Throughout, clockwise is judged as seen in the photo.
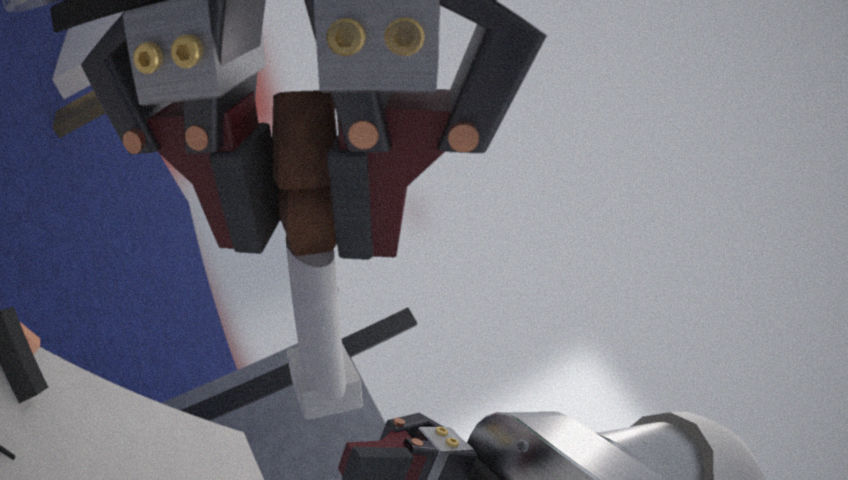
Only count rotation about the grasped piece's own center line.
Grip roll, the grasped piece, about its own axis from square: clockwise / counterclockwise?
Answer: counterclockwise

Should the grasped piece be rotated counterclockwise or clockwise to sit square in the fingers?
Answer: clockwise
